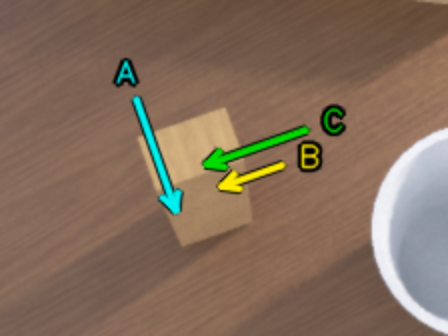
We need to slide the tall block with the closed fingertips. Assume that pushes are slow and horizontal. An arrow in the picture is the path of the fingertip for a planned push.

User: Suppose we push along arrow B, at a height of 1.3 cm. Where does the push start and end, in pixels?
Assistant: From (282, 165) to (221, 186)

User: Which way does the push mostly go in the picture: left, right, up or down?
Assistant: left

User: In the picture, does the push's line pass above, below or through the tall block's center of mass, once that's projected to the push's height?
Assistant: Above it

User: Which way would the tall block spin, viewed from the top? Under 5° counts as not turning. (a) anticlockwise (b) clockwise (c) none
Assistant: a
